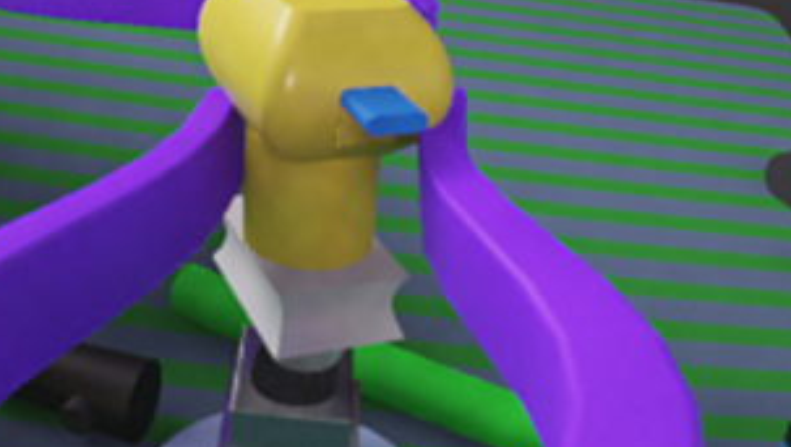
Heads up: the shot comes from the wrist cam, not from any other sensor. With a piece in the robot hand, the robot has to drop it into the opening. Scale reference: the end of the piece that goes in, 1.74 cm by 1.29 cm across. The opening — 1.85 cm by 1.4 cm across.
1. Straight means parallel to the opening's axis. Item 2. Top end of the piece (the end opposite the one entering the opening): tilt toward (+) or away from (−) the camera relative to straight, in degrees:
-3°

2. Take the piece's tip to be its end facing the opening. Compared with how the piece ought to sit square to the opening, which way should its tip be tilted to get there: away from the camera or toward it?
Away from the camera

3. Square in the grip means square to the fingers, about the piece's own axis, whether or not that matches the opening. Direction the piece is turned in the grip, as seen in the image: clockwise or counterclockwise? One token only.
counterclockwise

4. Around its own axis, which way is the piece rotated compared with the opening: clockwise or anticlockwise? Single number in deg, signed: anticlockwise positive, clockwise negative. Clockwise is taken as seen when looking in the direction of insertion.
23

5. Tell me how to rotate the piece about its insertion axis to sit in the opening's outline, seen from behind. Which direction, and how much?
Clockwise, 23 degrees

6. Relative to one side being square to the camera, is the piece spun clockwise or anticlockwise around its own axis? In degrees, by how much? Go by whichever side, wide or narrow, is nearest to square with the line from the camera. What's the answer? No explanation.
22 degrees anticlockwise

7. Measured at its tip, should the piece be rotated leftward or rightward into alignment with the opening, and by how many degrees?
Leftward, 2°

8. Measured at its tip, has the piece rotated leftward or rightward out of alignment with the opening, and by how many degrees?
Rightward, 2°
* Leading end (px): [301, 347]
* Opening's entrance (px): [295, 371]
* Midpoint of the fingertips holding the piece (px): [339, 124]
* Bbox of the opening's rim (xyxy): [250, 337, 339, 406]
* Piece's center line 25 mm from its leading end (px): [309, 206]
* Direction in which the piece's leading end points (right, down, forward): [-0.13, 0.94, 0.31]
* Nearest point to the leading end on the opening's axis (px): [296, 354]
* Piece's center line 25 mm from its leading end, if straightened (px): [314, 211]
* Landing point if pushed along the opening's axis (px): [300, 363]
